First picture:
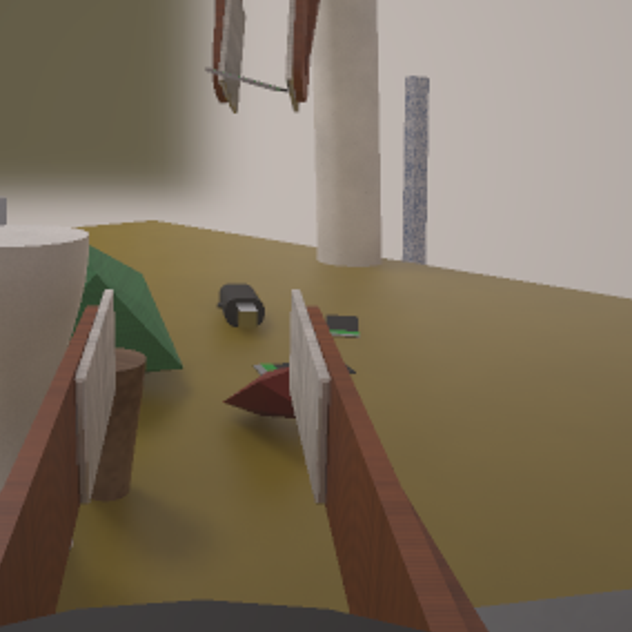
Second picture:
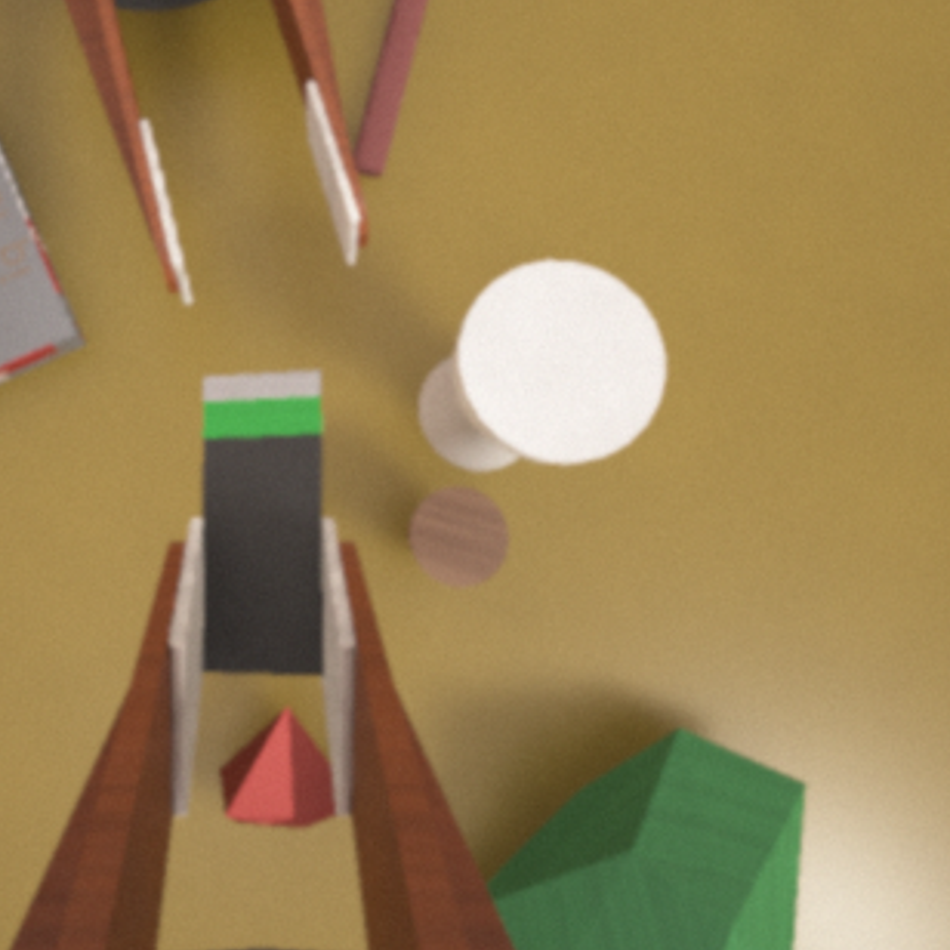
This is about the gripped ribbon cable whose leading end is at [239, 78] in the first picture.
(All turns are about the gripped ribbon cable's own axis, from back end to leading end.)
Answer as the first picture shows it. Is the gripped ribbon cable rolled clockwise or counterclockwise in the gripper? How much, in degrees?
17° clockwise
